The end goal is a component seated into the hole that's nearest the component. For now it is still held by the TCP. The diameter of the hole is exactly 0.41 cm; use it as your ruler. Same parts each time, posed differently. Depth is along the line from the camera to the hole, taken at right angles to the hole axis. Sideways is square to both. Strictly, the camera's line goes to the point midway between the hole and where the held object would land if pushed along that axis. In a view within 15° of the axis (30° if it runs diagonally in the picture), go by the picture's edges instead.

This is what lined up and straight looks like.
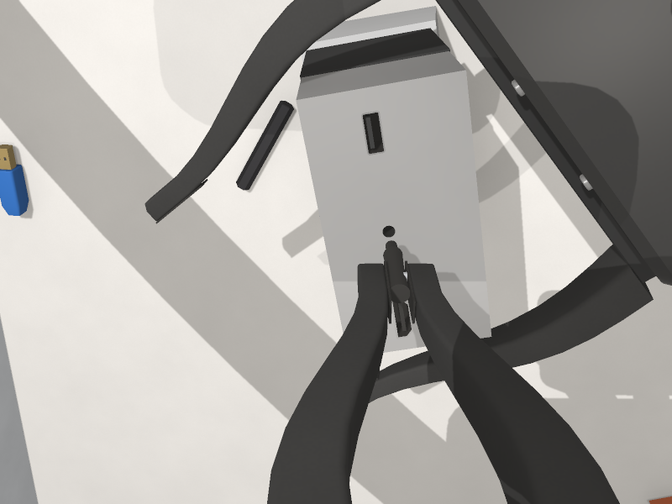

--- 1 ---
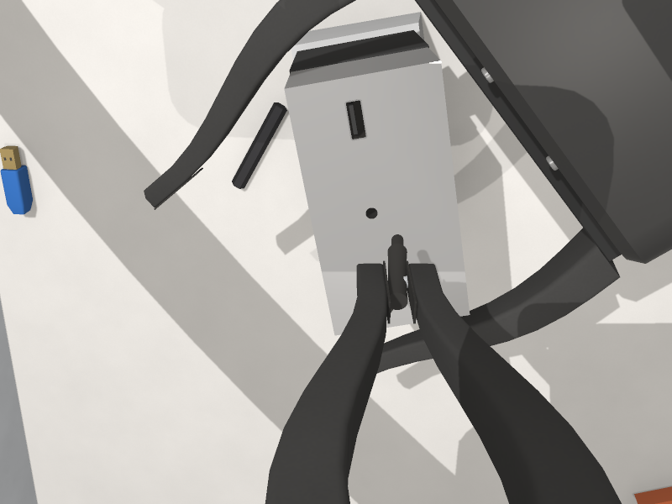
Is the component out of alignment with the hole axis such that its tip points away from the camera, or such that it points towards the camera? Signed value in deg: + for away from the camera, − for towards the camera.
-9.5
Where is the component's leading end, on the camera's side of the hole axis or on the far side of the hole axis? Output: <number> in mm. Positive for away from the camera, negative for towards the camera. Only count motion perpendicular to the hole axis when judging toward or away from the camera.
-0.7
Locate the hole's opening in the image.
(371, 213)

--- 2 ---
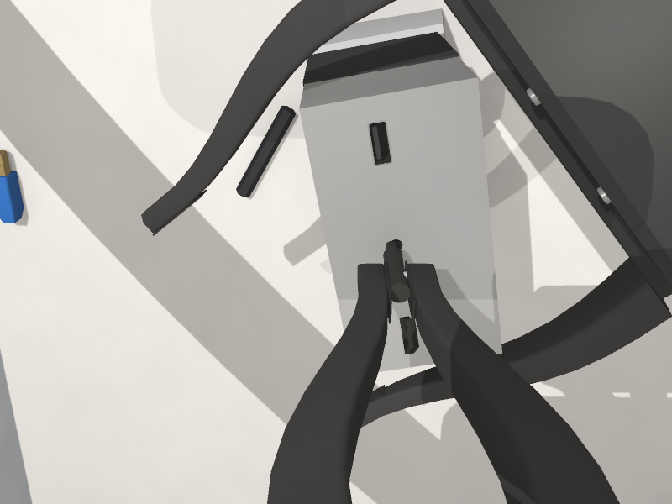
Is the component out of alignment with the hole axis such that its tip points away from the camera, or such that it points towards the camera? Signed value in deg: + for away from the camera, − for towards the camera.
0.6
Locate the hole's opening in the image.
(395, 245)

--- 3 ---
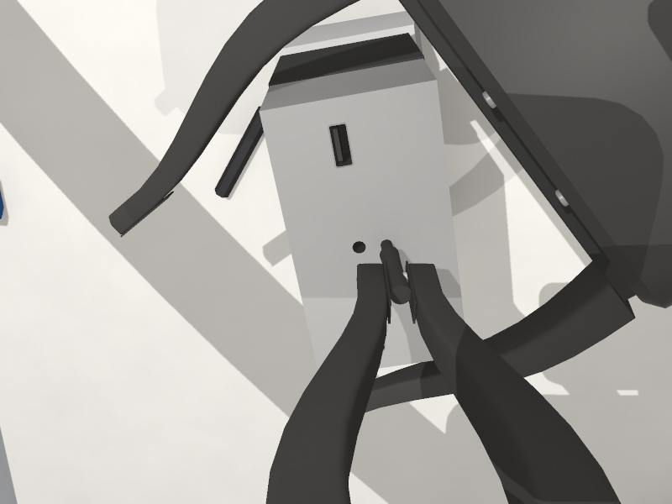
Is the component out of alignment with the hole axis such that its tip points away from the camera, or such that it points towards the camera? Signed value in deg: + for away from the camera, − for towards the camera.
-1.6
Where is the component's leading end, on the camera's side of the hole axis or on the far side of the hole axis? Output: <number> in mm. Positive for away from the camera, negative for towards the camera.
0.0
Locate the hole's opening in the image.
(359, 247)

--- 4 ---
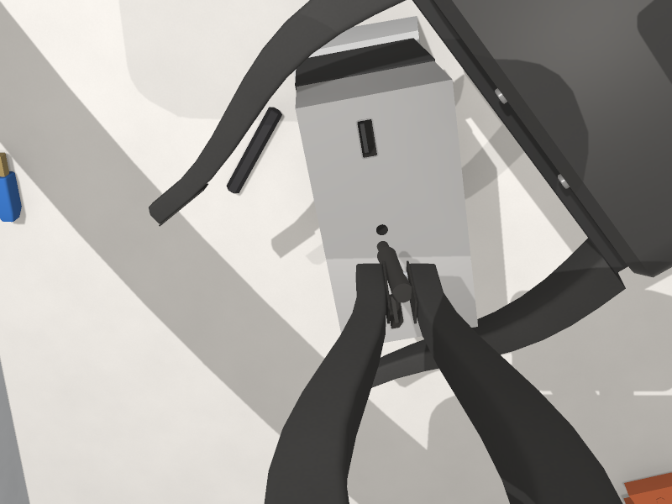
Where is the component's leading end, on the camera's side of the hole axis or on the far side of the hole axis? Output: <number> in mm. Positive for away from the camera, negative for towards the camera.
-6.1
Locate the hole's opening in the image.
(382, 229)

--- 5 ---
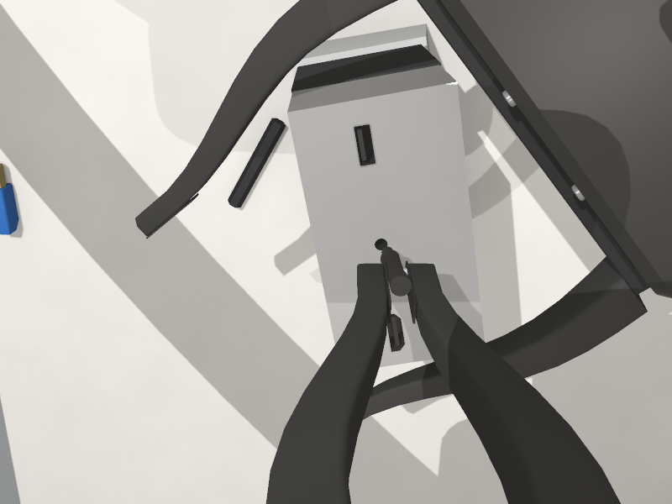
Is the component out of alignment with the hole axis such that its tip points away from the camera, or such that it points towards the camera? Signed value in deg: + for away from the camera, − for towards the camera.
5.6
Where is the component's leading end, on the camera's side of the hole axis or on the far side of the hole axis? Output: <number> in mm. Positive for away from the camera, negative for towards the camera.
-0.4
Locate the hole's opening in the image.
(381, 244)

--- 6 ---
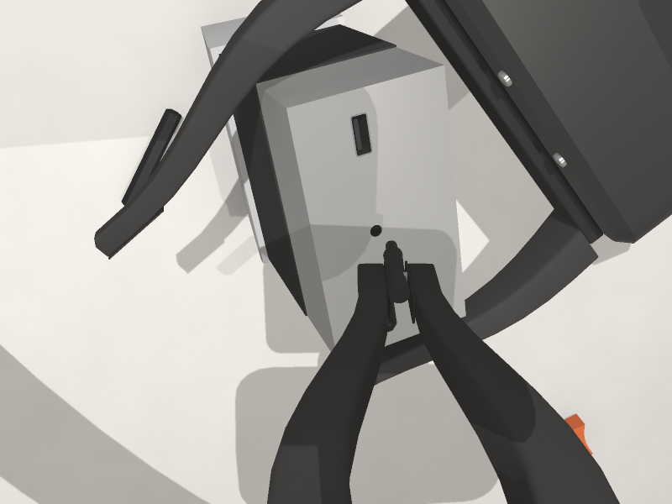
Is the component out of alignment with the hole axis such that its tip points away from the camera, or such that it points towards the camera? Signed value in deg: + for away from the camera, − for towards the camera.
14.9
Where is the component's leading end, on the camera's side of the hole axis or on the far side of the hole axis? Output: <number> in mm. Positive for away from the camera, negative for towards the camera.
-0.1
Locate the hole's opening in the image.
(376, 230)
